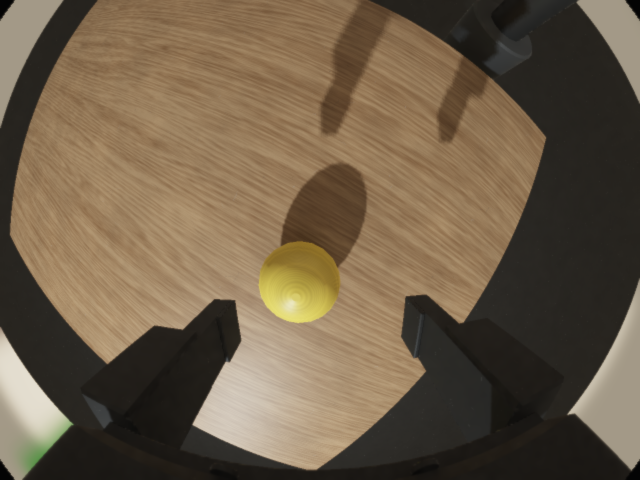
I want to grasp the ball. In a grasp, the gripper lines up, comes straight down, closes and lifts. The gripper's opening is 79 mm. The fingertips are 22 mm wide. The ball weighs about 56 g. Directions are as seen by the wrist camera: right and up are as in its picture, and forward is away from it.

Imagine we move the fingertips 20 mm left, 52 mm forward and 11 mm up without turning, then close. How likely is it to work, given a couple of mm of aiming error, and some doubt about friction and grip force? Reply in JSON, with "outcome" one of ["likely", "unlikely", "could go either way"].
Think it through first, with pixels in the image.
Open fingertips: (235, 280) and (350, 279)
Their height above the table: 33 mm
Way in: clear.
The fingers overlap it by 23 mm from their tips.
Width at the pads: 55 mm
Once gripped, the pads press on it about 10° from head-on.
Weight: about 56 g
Center of mass: (299, 282), 3 mm horizontally from the middle of where it's gripped
The pads can hold that.
Answer: {"outcome": "likely"}

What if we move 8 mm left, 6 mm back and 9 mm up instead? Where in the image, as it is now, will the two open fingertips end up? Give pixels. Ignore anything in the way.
(216, 306) and (391, 304)

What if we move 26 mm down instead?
(243, 367) and (398, 363)

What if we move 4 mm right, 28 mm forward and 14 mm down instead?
(262, 328) and (393, 324)

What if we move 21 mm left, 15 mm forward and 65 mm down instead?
(226, 402) and (351, 407)

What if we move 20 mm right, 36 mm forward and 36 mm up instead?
(288, 245) and (416, 242)

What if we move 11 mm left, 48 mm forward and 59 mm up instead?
(244, 210) and (363, 206)

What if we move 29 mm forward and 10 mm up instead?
(253, 290) and (387, 287)

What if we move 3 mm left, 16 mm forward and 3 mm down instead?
(242, 317) and (387, 314)
